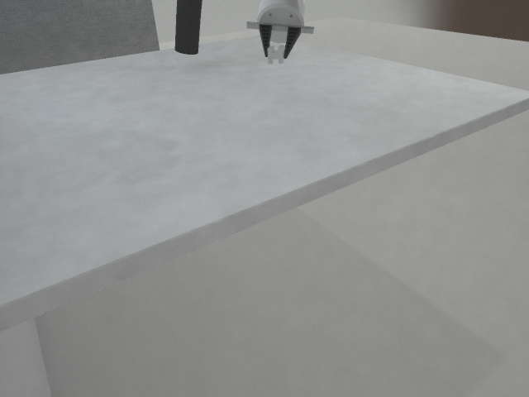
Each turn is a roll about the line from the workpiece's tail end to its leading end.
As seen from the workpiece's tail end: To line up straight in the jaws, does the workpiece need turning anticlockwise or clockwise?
Anticlockwise
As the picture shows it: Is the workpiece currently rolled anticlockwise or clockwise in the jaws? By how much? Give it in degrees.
8° anticlockwise
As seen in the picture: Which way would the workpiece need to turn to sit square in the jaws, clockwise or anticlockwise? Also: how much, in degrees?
8° clockwise
